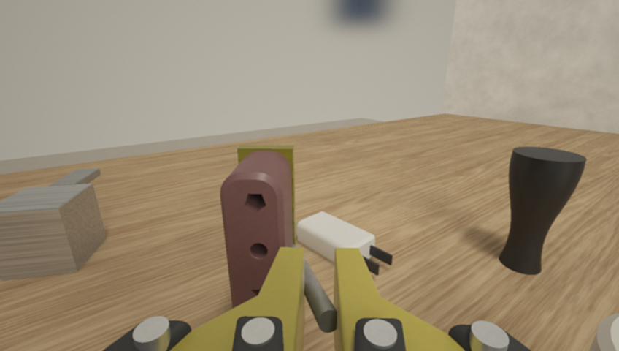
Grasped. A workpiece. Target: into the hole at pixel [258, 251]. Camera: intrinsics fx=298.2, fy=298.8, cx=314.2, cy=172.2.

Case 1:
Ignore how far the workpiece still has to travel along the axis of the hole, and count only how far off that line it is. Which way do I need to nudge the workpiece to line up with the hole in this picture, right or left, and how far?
Left, 11.0 mm

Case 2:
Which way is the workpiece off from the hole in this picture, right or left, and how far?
Right, 11.0 mm

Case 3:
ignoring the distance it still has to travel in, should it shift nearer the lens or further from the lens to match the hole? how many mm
further from the lens, 4.2 mm

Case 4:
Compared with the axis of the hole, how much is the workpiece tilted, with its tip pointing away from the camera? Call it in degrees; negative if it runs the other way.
19

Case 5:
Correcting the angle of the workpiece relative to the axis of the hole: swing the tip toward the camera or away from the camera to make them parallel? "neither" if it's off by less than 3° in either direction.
toward

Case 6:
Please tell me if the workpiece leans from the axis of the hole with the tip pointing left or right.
left

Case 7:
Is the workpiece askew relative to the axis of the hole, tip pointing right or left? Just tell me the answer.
left
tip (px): (292, 251)
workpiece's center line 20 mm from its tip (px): (304, 273)
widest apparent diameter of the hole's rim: 17 px
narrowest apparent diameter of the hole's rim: 15 px
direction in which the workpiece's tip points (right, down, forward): [-0.23, -0.05, 0.97]
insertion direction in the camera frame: [0.02, -0.32, 0.95]
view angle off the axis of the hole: 35°
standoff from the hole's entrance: 1.8 mm
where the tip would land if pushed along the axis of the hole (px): (293, 247)
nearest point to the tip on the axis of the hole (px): (257, 254)
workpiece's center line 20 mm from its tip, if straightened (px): (285, 293)
